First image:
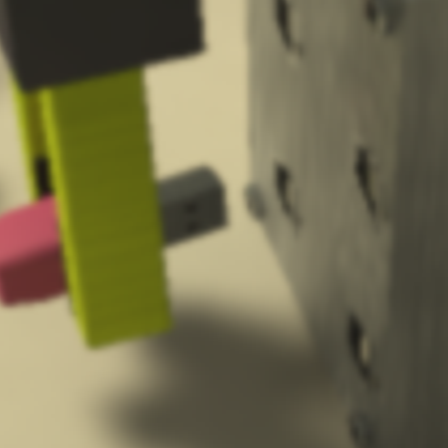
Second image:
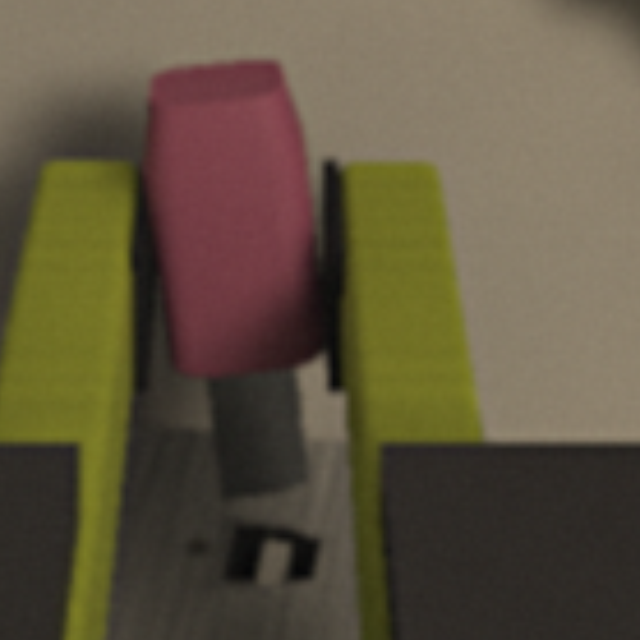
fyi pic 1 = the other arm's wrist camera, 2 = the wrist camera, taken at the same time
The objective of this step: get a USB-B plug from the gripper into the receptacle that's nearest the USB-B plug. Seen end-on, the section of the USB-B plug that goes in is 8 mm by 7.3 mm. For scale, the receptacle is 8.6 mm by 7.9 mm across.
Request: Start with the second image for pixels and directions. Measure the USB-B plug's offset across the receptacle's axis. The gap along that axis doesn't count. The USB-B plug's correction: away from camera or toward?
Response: Away from the camera.

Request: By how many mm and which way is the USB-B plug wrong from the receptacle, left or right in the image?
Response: 0.7 mm left

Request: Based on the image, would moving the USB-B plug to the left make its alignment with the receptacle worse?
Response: Yes

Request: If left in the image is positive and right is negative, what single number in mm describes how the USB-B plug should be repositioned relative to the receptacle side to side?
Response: -0.7 mm

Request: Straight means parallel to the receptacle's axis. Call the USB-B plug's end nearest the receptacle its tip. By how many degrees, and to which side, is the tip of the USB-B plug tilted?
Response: 7° to the right

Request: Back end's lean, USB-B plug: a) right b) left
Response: b

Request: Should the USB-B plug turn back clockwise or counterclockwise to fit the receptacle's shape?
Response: clockwise
